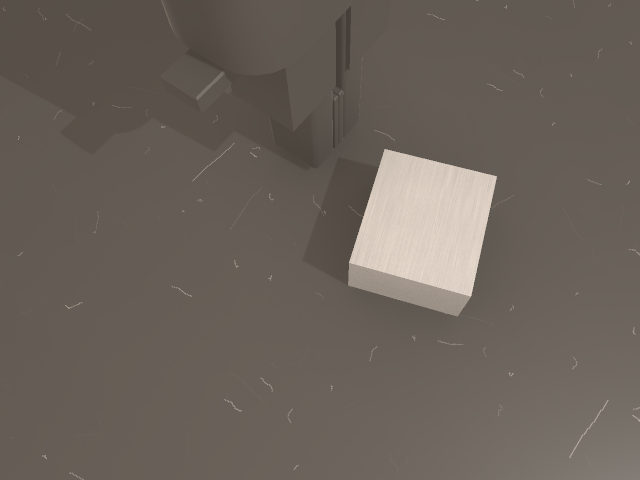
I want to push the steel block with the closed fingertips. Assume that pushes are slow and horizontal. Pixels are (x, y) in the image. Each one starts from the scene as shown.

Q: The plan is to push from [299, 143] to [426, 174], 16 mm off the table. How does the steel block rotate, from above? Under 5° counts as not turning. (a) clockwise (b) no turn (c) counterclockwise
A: a

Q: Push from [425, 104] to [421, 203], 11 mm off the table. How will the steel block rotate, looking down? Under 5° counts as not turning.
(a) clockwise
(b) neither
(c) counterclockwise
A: b
